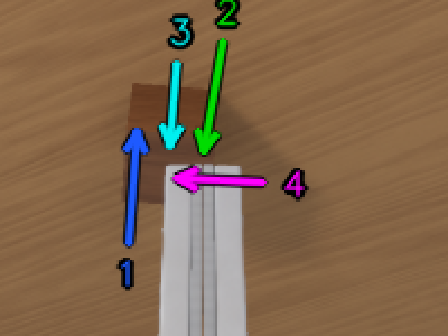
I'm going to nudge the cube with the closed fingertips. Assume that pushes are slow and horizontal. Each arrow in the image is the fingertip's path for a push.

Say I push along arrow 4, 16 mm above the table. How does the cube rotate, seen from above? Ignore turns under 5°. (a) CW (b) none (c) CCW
a
